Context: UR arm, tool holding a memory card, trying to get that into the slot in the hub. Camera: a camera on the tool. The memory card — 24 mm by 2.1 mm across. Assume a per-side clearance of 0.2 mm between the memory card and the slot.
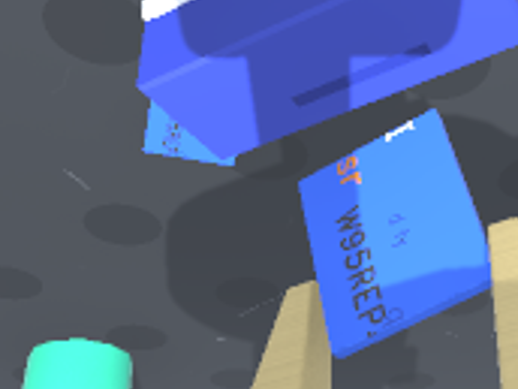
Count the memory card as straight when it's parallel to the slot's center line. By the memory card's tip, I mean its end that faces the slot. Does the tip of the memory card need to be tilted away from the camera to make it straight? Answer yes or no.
no
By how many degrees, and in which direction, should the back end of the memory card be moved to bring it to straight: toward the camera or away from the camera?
8°, away from the camera
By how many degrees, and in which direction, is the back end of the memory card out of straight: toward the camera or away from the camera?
8°, toward the camera
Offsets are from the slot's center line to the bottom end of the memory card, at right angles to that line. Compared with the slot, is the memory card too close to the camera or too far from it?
Too far
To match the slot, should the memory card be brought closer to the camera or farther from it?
Closer
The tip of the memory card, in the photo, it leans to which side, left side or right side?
left
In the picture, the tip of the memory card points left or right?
left
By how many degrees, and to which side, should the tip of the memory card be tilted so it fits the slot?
8° to the right
